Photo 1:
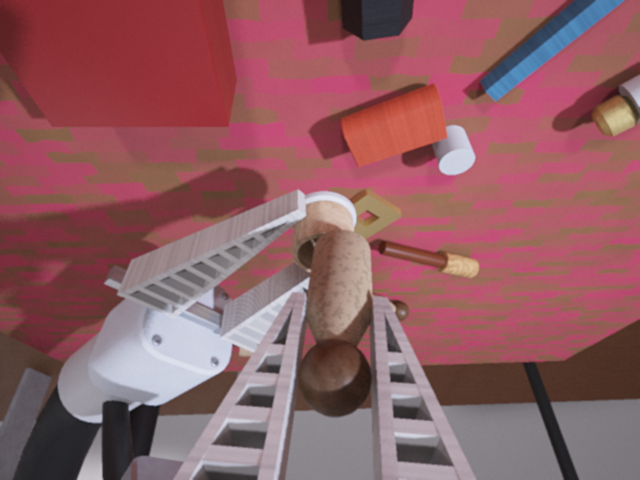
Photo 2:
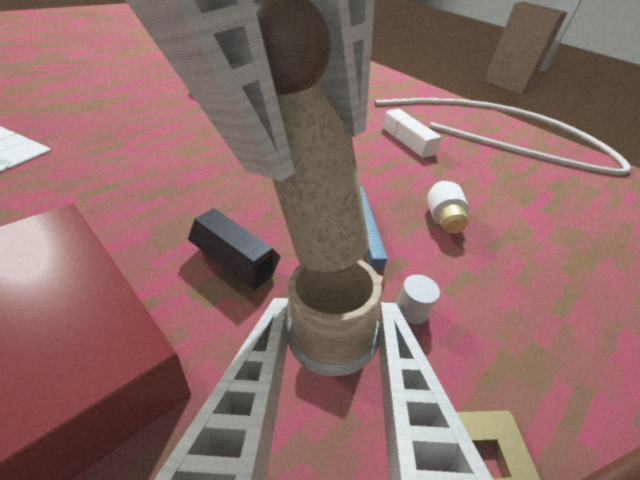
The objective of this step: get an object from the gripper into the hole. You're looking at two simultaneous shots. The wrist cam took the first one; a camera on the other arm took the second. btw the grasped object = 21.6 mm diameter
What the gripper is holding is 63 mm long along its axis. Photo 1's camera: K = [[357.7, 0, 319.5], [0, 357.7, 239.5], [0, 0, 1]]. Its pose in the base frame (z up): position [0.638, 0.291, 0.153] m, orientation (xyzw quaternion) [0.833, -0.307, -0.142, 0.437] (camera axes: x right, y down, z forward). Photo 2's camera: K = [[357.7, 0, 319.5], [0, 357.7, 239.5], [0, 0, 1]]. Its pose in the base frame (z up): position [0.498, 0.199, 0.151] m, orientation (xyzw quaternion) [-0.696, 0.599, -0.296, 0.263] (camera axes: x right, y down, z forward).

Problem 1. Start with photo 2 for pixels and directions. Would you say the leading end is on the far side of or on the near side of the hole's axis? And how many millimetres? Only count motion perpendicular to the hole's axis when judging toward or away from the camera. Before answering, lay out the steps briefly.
Photo 2: leading end at (332, 248), hole at (334, 283)
Photo 1: leading end at (342, 251), hole at (324, 255)
Let g be the gap along the axis, d the offset away from photo 2's camera, and s the offset to the right in photo 2
s ≈ -0.6 mm
In photo 2 it looks 10.2 mm out along the axis: 0.69 g + 0.72 d = 10.2
In photo 1 it looks -1.3 mm out along the axis: 0.76 g - 0.44 d + 0.48 s = -1.3
Solving: g = 4.4 mm, d = 9.9 mm
Final answer: 9.9 mm to the far side
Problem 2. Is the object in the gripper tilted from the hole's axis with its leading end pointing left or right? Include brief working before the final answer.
Leading end at (332, 248)
50 mm back along its center line: (288, 64)
If it were straight, that would be at (335, 62)
The difference has a component of 47.0 px left
At about 4.77 px/mm, that's 47.0 / 4.77 = 9.9 mm
Its rear end leans asin(9.9 / 50) = 11° that way, so its leading end points right
Final answer: right
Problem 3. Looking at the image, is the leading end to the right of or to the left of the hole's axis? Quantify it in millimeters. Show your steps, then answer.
Leading end at (332, 248), hole at (334, 283)
Gap along the axis ≈ 4.4 mm
Pushed straight in, it lands at (332, 259)
Its miss has a component of 2.1 px left
Scale that way ≈ 3.45 px/mm
Offset = 2.1 / 3.45 = 0.6 mm
Final answer: 0.6 mm left
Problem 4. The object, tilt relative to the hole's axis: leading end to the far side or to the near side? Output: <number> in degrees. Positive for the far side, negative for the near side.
-4
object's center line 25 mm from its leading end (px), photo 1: (339, 298)
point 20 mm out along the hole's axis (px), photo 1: (324, 296)
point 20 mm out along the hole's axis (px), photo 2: (335, 226)
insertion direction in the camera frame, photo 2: [0.01, 0.78, 0.63]
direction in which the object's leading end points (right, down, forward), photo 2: [0.21, 0.80, 0.56]
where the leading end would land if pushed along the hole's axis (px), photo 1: (341, 243)
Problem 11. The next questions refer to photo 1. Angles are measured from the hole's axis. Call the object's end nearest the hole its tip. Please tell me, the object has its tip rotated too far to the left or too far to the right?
Too far to the right.
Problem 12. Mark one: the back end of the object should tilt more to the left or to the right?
right
